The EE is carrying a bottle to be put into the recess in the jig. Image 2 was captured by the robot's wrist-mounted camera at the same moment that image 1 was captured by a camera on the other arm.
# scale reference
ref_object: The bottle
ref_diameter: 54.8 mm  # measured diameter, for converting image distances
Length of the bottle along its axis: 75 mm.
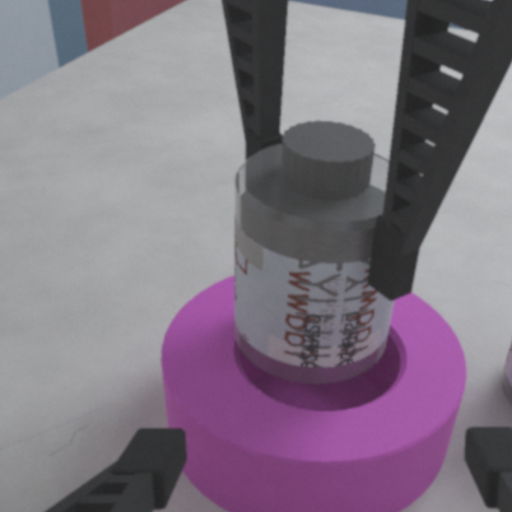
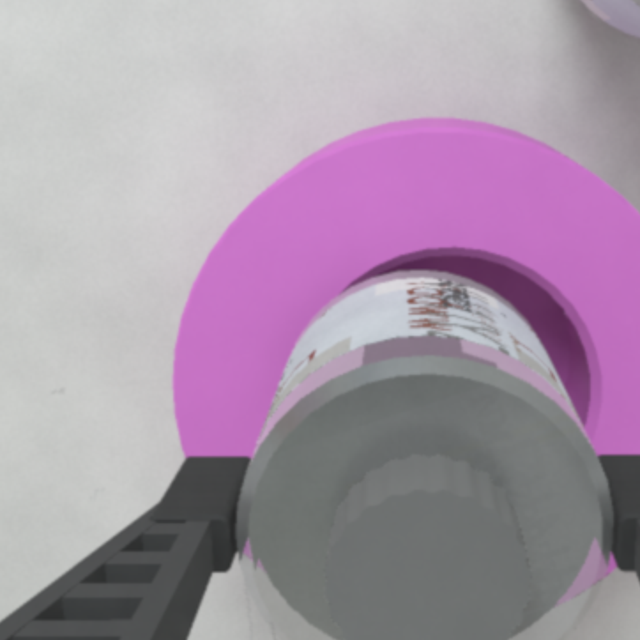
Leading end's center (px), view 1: x=310, y=335
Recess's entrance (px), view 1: x=320, y=349
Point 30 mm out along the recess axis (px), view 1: x=327, y=280
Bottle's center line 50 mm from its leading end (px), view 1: x=322, y=214
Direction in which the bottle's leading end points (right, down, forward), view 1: [-0.08, 0.74, 0.66]
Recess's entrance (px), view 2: x=450, y=397
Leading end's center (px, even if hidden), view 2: x=418, y=400
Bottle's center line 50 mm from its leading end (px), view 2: x=423, y=505
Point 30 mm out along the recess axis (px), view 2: x=454, y=451
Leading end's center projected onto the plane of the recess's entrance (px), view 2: x=418, y=397
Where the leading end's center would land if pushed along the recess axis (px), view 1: x=310, y=339

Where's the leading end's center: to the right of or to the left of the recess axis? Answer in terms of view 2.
Left

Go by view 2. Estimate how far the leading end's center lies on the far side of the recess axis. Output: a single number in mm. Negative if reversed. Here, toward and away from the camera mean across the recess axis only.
-0.3

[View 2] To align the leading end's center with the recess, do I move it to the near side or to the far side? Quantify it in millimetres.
Far side, 0.3 mm

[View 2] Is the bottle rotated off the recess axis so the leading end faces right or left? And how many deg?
Left, 1 deg

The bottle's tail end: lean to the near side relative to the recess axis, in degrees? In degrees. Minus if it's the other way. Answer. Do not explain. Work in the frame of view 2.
0

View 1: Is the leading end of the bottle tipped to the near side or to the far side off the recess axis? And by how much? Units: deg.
Far side, 1 deg
